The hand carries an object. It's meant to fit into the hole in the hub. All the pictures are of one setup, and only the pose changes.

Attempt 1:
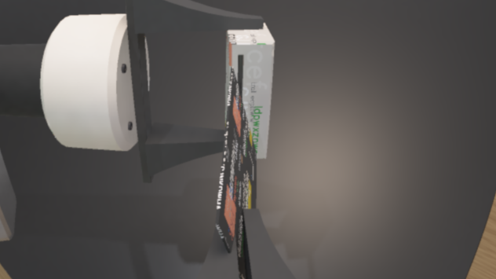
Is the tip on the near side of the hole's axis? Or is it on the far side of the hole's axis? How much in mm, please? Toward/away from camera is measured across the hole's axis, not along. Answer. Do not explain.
Far side, 0.8 mm
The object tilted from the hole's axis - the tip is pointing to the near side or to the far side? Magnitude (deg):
Near side, 8°
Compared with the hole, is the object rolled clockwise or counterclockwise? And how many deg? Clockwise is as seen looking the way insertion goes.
Counterclockwise, 15°
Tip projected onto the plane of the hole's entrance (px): (244, 107)
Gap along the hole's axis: 6.1 mm

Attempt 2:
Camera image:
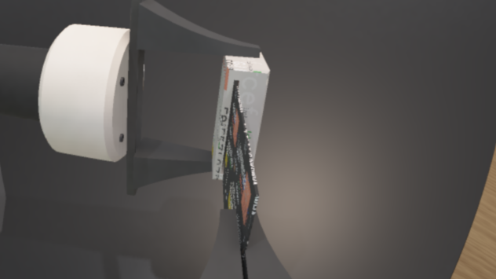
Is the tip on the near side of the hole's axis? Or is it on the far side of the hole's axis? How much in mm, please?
Near side, 0.3 mm
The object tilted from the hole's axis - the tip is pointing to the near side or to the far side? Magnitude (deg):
0°
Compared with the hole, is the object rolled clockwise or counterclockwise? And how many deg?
0°
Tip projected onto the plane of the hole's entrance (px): (229, 129)
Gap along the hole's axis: 6.6 mm

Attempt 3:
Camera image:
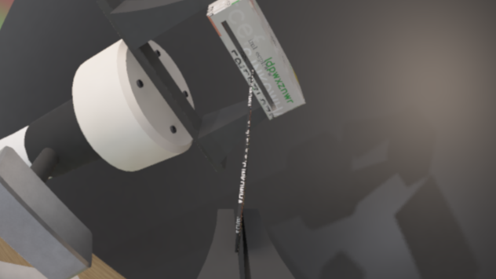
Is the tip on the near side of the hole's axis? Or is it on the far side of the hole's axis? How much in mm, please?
Far side, 20.6 mm
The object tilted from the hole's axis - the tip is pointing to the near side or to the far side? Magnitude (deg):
Near side, 3°
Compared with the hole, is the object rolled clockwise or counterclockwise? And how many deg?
Clockwise, 30°
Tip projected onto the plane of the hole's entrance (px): (248, 104)
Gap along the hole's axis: 13.8 mm

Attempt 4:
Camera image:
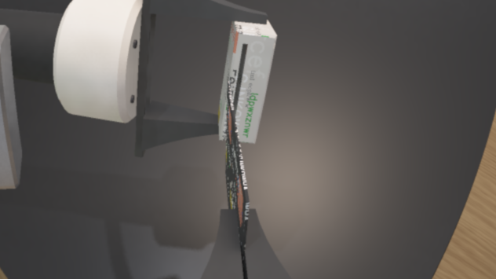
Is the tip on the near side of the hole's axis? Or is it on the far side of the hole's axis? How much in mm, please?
Far side, 9.6 mm
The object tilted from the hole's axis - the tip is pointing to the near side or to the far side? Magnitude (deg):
Far side, 1°
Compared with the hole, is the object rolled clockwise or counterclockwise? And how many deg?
Counterclockwise, 7°
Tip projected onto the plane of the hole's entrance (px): (225, 109)
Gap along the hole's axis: 23.7 mm

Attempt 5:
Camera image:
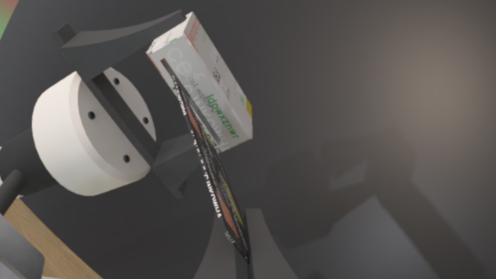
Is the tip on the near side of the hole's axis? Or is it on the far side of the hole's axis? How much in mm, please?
Far side, 3.1 mm
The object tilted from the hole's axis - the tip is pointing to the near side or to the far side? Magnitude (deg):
Near side, 1°
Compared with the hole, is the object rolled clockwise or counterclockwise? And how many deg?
Clockwise, 8°
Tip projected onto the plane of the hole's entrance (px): (197, 111)
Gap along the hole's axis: 6.2 mm

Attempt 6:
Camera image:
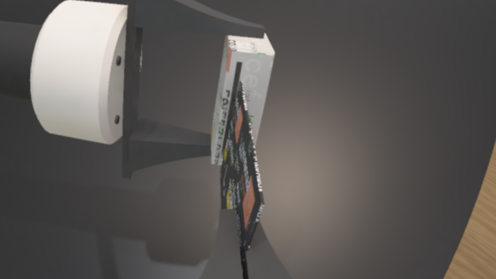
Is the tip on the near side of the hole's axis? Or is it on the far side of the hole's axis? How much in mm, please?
Far side, 7.5 mm
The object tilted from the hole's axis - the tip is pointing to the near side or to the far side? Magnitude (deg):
0°
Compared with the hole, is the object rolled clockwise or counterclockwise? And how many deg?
Clockwise, 2°
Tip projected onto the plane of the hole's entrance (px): (230, 127)
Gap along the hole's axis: 1.9 mm
